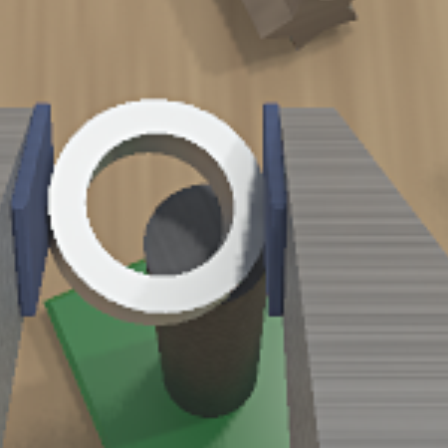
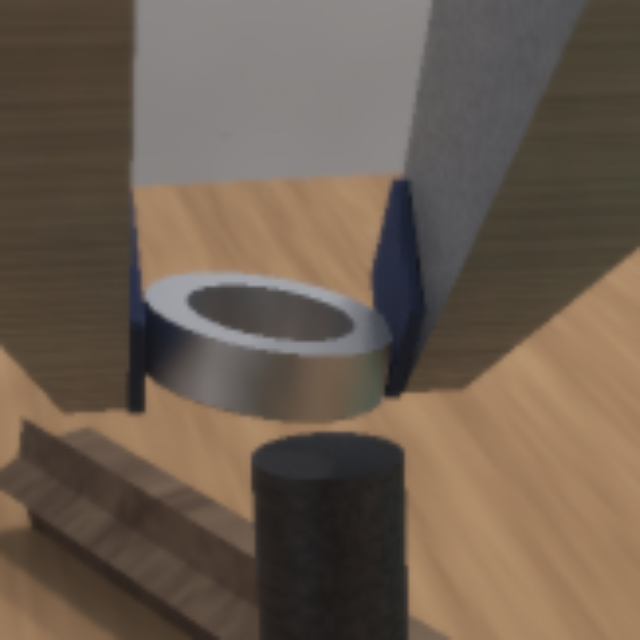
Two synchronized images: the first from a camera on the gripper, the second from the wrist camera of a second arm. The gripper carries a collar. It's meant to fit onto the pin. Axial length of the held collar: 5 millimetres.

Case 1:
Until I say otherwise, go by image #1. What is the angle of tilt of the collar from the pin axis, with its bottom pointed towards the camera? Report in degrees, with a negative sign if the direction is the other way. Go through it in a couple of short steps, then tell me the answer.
Bottom at [152, 221]
10 mm back along its center line: [168, 187]
If it were straight, that would be at [146, 180]
The difference has a component of 8.3 px towards the camera
At about 11.04 px/mm, that's 8.3 / 11.04 = 0.8 mm
Its top leans asin(0.8 / 10) = 5° that way, so its bottom points away from the camera
So: -5
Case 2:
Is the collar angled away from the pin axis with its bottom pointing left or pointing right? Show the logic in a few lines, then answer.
Bottom at [152, 221]
10 mm back along its center line: [168, 187]
If it were straight, that would be at [146, 180]
The difference has a component of 21.0 px right
At about 11.9 px/mm, that's 21.0 / 11.9 = 1.8 mm
Its top leans asin(1.8 / 10) = 10° that way, so its bottom points left
So: Left
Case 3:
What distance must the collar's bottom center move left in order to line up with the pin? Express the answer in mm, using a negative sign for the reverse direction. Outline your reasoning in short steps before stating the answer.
Bottom at [152, 221], pin at [207, 243]
Gap along the axis ≈ 6.7 mm
Pushed straight on, it lands at [155, 245]
Its miss has a component of 52.6 px left
Scale that way ≈ 10.49 px/mm
Offset = 52.6 / 10.49 = 5.0 mm
So: -5.0
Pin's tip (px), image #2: [327, 455]
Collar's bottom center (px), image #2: [261, 378]
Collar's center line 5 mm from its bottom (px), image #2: [270, 317]
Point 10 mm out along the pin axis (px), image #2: [323, 333]
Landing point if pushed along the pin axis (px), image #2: [265, 460]
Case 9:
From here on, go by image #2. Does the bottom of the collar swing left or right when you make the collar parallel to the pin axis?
Right
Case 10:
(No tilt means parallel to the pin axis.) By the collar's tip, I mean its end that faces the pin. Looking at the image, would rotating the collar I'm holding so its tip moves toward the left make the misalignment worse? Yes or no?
Yes
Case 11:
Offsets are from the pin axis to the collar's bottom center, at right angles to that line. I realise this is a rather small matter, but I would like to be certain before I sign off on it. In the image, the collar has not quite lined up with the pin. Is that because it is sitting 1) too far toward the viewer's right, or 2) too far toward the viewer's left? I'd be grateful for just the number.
2
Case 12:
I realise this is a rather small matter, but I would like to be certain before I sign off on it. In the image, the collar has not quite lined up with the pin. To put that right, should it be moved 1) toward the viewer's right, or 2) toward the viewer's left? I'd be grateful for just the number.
1
